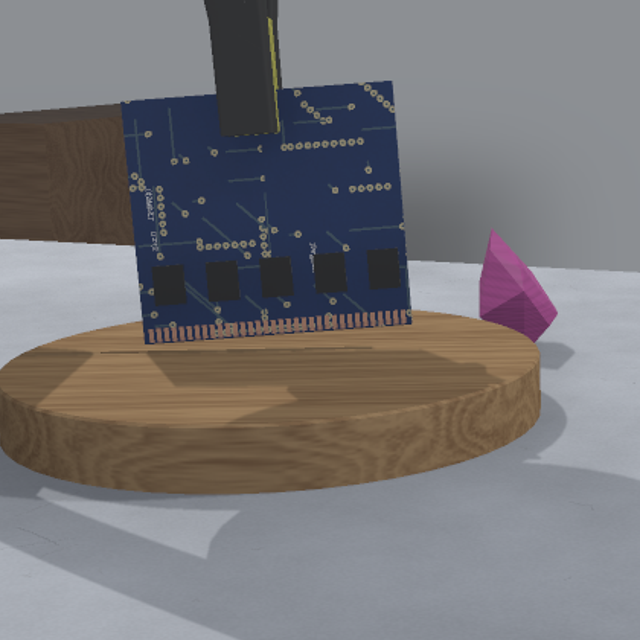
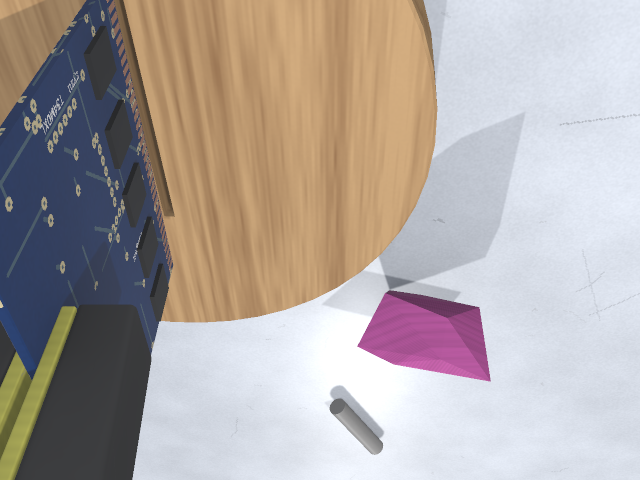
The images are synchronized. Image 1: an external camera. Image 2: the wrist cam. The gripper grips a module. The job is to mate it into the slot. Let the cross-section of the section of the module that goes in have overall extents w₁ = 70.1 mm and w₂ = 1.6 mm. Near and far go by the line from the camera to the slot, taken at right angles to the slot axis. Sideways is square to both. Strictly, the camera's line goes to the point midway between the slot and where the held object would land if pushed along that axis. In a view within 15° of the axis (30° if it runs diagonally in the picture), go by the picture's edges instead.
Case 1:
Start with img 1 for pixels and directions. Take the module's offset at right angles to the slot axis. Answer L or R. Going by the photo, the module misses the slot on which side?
R
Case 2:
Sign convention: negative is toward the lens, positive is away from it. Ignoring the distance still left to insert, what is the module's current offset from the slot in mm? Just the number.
-2.0
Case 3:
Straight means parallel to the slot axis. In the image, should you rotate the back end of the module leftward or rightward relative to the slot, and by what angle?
Rightward, 3°
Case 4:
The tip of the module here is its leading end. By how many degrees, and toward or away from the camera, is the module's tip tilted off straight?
5 degrees, toward the camera.
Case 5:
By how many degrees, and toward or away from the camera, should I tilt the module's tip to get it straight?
5 degrees, away from the camera.
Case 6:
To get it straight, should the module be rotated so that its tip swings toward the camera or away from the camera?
Away from the camera
